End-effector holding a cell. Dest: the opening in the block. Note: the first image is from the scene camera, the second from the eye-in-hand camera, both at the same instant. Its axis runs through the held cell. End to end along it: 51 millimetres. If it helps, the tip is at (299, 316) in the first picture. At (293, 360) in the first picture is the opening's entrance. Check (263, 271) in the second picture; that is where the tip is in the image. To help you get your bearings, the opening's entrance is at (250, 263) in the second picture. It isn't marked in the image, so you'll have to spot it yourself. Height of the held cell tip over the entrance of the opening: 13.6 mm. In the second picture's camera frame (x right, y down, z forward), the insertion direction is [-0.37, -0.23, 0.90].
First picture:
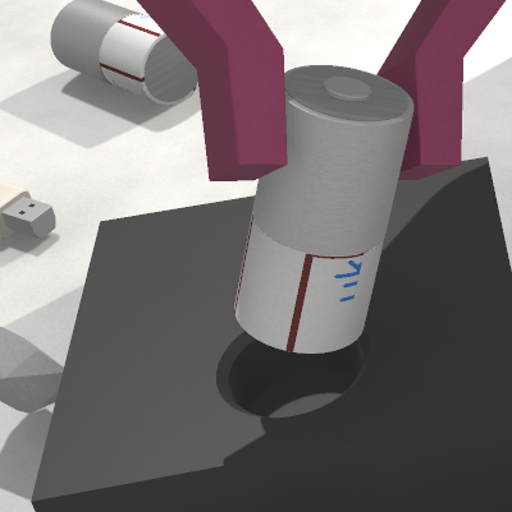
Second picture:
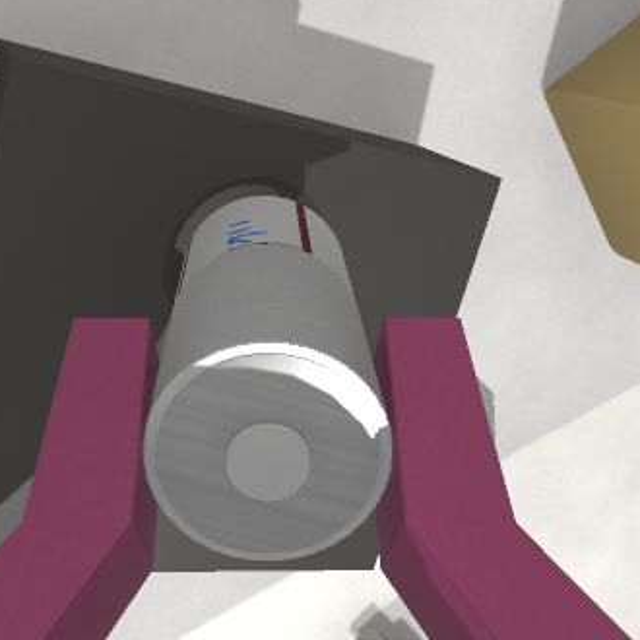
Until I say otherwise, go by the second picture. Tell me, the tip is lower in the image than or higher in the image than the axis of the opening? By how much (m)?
0.0039 m higher

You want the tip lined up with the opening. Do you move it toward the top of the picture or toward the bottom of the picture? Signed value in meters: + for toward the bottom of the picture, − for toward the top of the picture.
+0.0039

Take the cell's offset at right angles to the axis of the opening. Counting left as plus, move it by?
-2.8 mm

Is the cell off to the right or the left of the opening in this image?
The left

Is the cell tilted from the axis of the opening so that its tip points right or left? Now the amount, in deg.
22° right
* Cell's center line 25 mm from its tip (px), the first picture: (322, 208)
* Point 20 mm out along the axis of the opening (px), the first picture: (274, 286)
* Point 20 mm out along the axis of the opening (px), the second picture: (295, 306)
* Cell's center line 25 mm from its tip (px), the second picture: (265, 343)
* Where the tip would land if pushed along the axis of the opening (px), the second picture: (234, 244)
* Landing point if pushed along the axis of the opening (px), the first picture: (312, 366)

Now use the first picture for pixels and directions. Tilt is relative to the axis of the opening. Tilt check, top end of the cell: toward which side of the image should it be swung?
Left

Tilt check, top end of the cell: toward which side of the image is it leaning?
Right
